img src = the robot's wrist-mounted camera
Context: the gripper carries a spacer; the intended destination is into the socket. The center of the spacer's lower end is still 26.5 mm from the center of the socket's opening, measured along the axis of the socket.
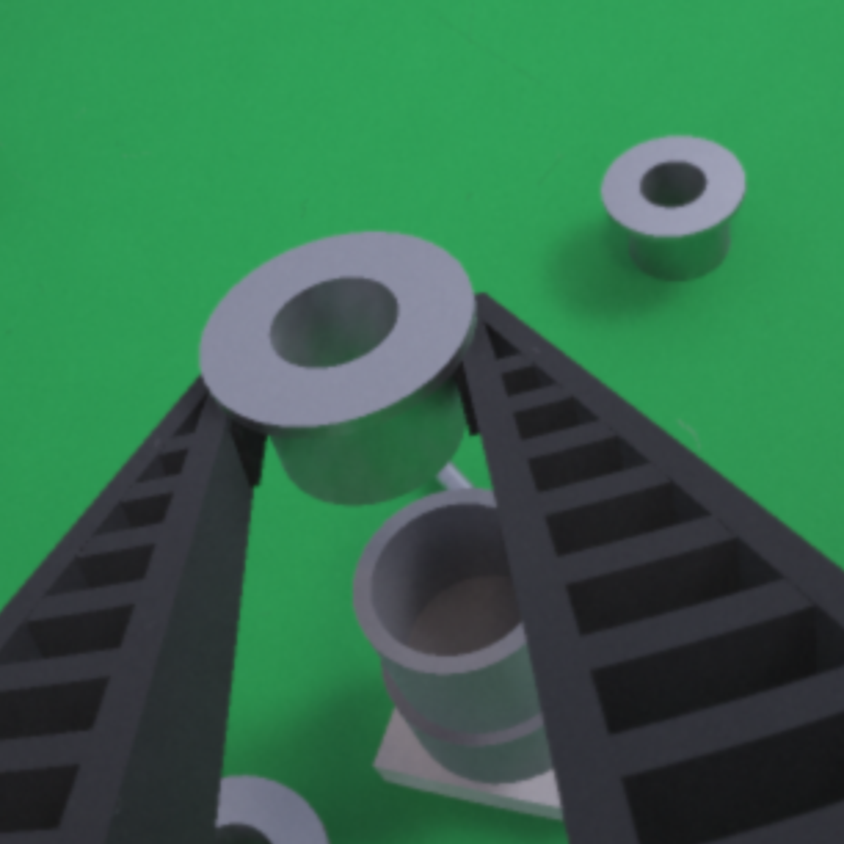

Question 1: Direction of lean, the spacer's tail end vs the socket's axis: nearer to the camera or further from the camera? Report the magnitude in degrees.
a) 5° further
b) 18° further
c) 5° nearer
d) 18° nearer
a
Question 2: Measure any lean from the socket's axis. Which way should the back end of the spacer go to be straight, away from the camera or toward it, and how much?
Toward the camera, 5 degrees.
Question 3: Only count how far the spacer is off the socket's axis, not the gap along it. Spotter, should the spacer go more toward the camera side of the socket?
Yes
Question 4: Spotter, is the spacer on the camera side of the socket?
No
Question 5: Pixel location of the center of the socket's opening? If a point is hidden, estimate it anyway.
[455, 577]
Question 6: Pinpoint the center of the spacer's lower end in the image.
[371, 430]
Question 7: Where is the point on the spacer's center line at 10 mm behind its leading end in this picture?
[352, 374]
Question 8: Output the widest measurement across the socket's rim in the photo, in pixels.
175 px
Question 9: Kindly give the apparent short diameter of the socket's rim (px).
147 px
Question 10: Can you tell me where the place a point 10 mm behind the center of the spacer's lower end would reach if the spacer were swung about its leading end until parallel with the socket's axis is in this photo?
[349, 381]
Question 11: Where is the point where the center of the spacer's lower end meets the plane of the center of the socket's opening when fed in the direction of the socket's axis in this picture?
[420, 536]
